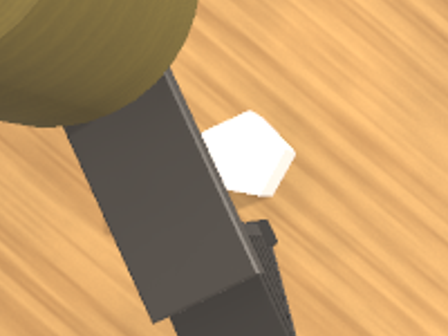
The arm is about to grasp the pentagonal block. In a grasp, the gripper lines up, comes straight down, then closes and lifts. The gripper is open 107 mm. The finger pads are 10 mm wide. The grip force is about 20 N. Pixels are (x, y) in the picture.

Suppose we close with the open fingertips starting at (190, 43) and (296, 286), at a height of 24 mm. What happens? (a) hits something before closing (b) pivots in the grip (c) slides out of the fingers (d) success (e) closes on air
d
